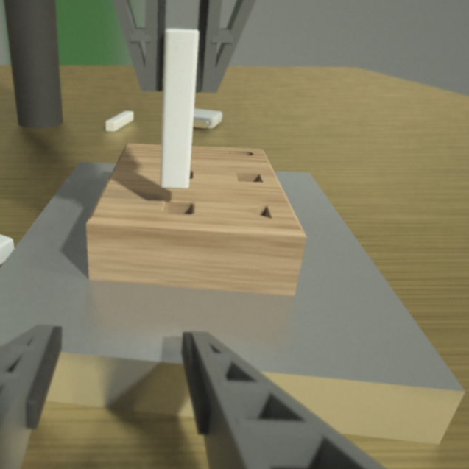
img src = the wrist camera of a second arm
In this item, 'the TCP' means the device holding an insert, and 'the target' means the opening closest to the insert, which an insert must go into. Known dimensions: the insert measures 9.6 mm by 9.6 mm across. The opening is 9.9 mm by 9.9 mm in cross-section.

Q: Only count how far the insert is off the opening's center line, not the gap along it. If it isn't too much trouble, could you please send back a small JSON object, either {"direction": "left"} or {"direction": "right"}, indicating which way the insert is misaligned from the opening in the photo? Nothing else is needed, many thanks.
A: {"direction": "left"}

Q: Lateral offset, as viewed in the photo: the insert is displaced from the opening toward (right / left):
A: Left

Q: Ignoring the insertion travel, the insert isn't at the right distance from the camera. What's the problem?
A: It's too far from the camera.

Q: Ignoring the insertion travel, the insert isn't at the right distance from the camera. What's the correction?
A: Bring it closer to the camera.

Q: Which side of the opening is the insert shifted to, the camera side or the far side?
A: The far side, 1.8 mm.
